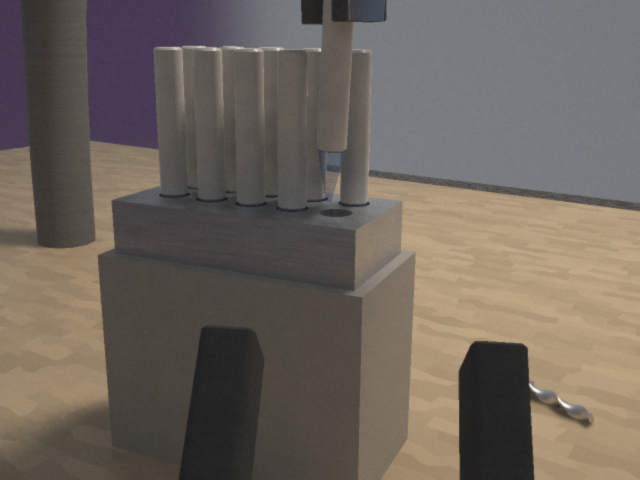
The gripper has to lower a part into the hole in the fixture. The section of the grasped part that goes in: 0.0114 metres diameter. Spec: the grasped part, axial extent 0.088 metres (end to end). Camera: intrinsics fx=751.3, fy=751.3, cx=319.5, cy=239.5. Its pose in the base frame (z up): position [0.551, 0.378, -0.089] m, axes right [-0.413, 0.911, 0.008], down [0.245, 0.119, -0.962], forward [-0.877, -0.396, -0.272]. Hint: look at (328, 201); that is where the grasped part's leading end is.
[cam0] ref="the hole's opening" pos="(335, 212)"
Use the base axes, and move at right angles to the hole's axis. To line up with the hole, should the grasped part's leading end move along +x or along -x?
+x
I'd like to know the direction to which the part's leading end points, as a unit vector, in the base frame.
[-0.06, -0.07, -1.00]
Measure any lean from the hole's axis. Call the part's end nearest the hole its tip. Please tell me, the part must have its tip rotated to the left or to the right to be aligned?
To the right.
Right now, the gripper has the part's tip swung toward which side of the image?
Left
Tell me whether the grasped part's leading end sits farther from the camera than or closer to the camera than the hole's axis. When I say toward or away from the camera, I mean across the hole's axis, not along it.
Farther
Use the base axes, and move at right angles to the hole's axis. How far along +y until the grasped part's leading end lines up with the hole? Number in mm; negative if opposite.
+4.7
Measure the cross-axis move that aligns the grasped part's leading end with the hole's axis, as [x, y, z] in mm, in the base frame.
[3.2, 4.7, 0.0]
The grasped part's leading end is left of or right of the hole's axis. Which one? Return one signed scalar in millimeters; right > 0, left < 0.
-3.1
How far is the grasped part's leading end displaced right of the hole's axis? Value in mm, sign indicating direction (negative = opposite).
-3.1
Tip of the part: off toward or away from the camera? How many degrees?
Away, 4°
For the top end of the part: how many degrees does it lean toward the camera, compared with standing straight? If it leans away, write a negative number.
+4°
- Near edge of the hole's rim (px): (335, 217)
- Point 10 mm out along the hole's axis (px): (336, 189)
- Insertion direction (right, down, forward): [-0.01, 0.96, 0.27]
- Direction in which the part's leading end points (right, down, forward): [-0.05, 0.94, 0.35]
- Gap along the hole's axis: 3.9 mm
